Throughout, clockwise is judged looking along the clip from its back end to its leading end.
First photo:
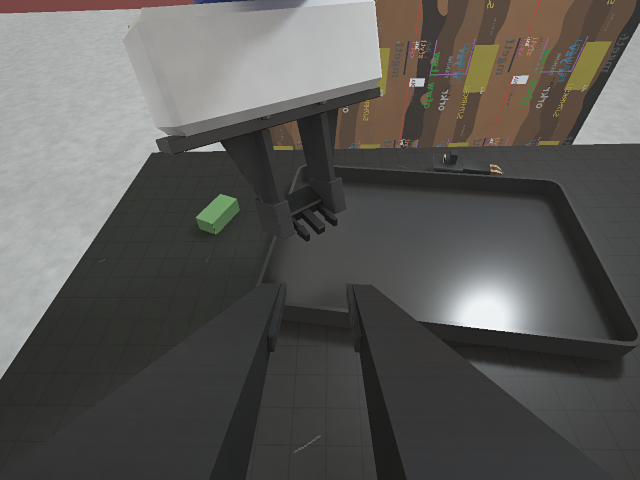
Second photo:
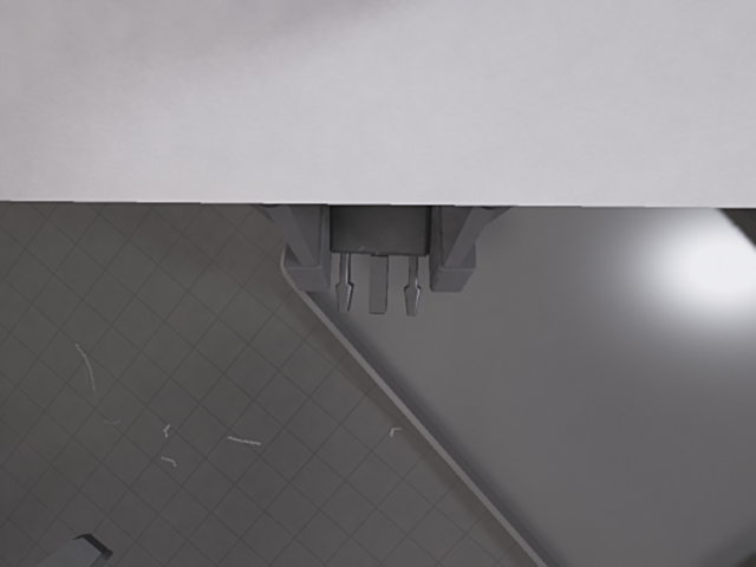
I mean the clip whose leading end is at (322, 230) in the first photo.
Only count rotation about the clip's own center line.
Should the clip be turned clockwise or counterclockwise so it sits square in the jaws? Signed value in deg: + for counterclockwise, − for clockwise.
6

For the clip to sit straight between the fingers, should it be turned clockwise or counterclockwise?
Counterclockwise
